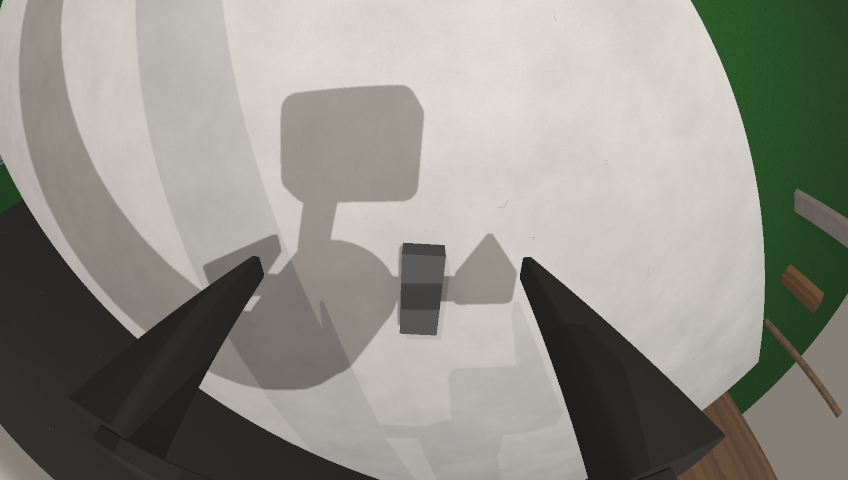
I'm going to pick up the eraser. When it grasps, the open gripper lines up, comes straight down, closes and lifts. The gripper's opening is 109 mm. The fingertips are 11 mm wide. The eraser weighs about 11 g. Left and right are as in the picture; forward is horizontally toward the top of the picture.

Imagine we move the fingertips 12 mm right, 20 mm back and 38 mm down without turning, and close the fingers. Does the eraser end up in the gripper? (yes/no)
yes

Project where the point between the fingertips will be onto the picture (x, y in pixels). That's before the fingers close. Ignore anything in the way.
(418, 261)

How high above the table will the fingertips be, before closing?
5 mm

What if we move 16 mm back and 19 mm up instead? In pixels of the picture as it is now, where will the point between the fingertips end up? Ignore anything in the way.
(382, 331)

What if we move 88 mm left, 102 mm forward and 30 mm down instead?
(205, 40)

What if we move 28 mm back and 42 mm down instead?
(396, 269)

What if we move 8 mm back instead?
(386, 284)
